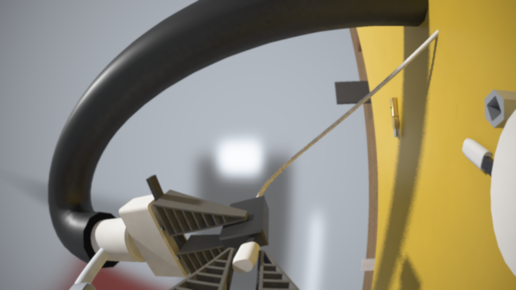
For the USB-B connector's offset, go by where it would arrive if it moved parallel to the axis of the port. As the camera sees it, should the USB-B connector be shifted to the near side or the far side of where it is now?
the far side

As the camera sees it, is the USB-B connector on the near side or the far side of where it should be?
the near side

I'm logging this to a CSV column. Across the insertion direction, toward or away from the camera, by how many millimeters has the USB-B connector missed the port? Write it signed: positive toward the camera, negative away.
2.6

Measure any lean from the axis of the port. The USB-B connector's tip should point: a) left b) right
a

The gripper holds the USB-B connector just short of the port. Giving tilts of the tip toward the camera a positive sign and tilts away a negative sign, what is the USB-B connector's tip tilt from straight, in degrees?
-14.1°
